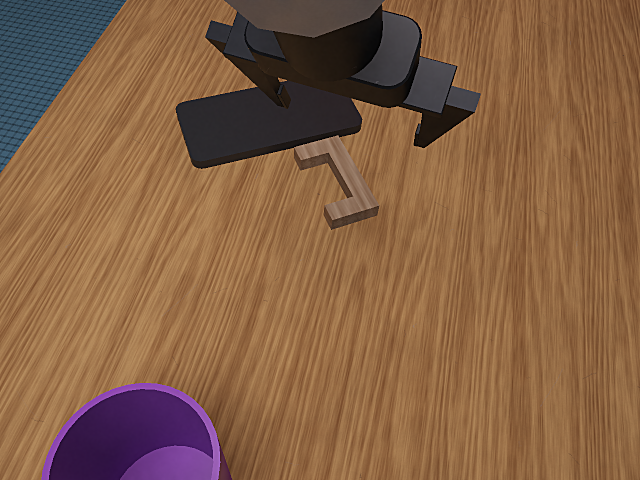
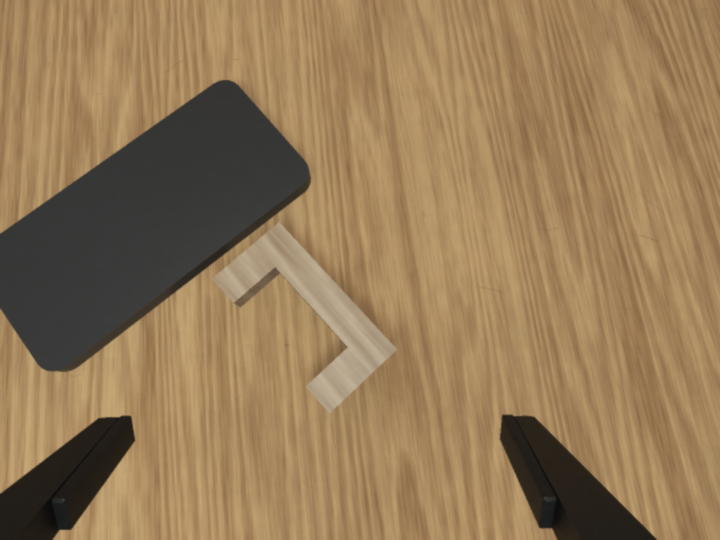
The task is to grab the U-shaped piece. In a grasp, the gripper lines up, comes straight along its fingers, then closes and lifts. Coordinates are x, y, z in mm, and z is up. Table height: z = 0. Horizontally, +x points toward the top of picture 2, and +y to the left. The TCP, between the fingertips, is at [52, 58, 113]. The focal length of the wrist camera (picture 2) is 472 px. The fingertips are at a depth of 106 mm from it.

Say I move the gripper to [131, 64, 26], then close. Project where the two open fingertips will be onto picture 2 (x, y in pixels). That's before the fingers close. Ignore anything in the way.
[233, 221] and [418, 220]

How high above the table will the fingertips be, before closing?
26 mm

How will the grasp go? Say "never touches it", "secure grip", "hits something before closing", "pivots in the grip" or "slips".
never touches it
